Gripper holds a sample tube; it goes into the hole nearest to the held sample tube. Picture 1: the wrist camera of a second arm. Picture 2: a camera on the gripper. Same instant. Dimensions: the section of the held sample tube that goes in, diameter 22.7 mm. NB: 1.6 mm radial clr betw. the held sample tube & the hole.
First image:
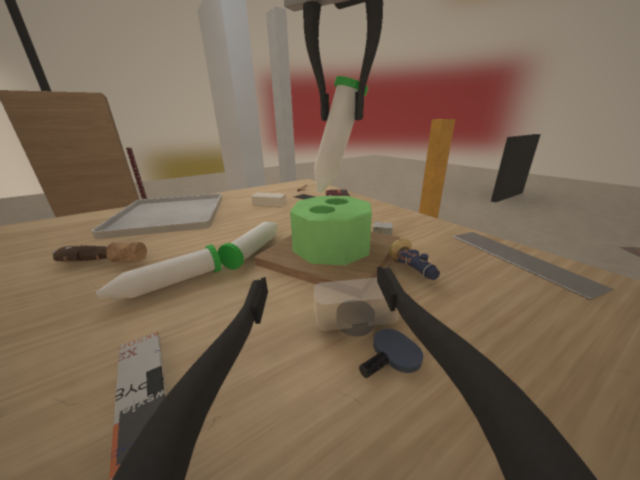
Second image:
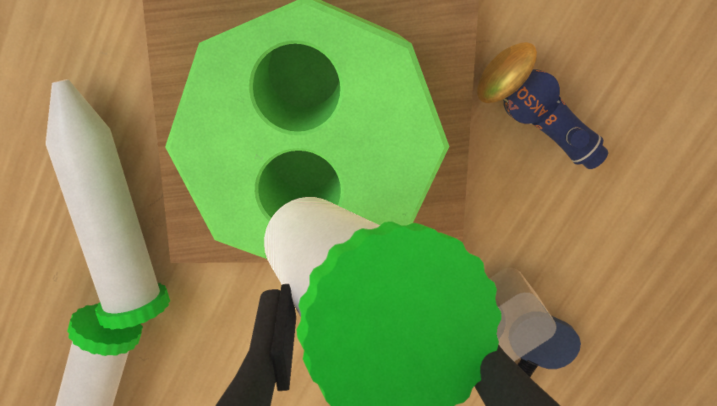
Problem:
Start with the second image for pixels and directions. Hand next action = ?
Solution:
Tilt the sample tube's tail end 10 deg left and 16 deg to the far side, pivoting on its leading end. Move the sample tube 1.3 mm left and 5.3 mm to the near side. Then guide it straight in.
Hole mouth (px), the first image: [322, 209]
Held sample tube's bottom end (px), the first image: [319, 191]
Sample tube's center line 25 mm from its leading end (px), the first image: [327, 165]
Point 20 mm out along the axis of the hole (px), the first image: [322, 189]
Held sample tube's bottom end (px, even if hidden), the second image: [296, 229]
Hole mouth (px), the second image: [299, 191]
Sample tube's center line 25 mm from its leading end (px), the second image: [312, 244]
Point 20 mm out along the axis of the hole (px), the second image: [294, 213]
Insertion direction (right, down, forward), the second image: [-0.03, -0.33, 0.94]
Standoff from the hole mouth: 18.7 mm
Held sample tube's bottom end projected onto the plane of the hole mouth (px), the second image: [300, 207]
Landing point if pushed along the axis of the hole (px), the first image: [319, 210]
